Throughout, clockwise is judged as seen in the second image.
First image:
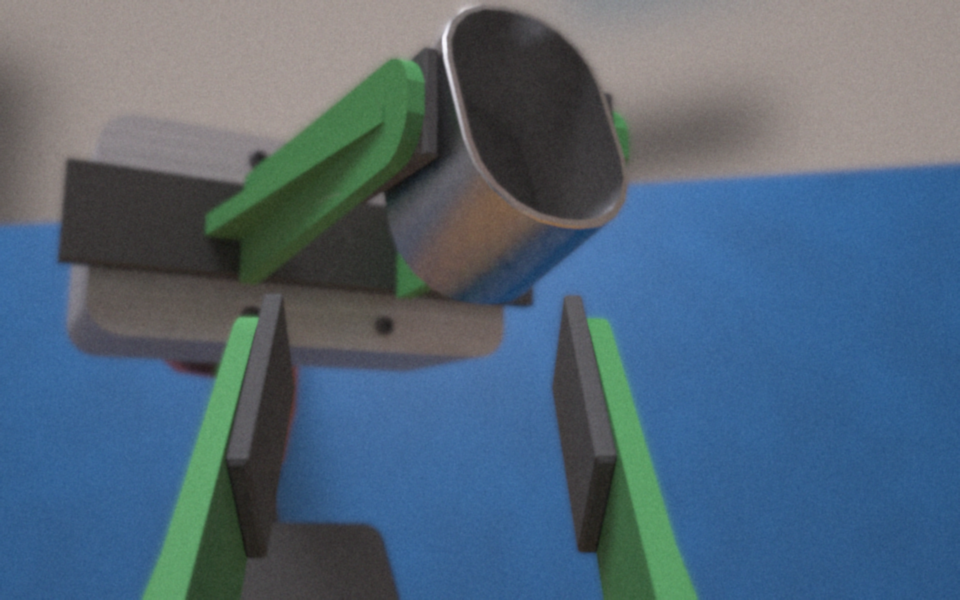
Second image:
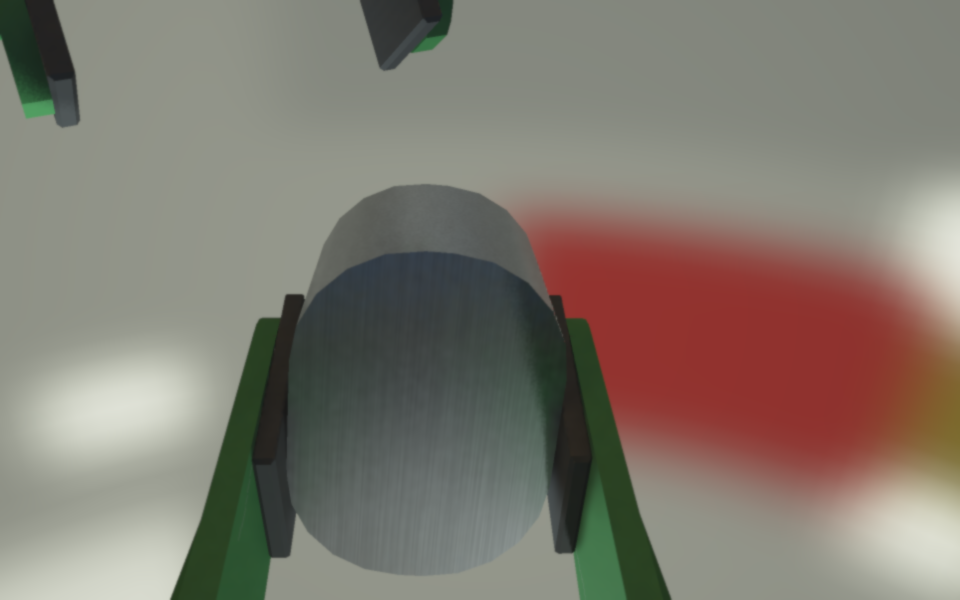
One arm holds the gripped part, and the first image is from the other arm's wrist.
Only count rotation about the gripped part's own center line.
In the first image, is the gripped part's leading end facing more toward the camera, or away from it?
toward
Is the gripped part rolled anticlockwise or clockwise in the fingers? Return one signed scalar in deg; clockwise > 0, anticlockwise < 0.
+4
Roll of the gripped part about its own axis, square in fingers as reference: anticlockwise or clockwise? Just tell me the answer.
clockwise
